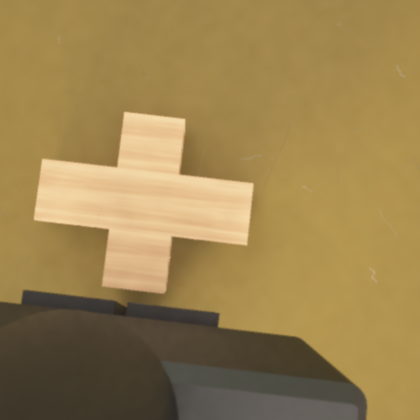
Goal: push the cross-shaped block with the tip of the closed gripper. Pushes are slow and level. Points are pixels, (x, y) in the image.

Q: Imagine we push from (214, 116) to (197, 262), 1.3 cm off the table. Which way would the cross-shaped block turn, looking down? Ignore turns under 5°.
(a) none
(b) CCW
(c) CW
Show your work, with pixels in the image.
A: In the image, it goes mostly down.
The center of mass is at (145, 203).
The push's line passes right of the center of mass.
Pushing down, right of the center of mass, turns it clockwise.
Answer: c
